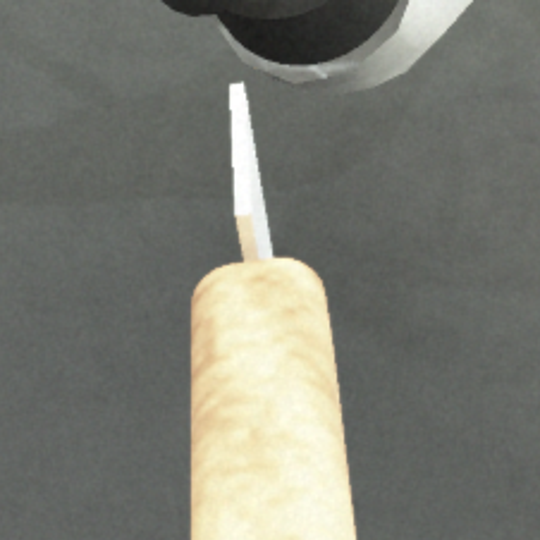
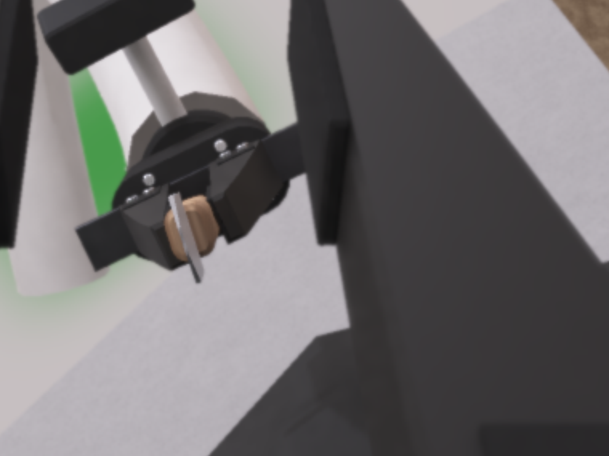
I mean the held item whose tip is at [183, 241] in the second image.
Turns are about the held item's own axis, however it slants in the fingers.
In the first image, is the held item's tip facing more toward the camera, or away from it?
away
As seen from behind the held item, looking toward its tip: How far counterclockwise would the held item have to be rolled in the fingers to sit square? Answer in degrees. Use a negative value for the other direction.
-8
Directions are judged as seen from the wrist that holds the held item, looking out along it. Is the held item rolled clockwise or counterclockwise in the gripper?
counterclockwise
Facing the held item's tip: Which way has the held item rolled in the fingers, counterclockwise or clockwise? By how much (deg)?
clockwise, 8°
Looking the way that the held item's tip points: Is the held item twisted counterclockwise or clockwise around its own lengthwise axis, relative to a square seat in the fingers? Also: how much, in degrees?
counterclockwise, 8°
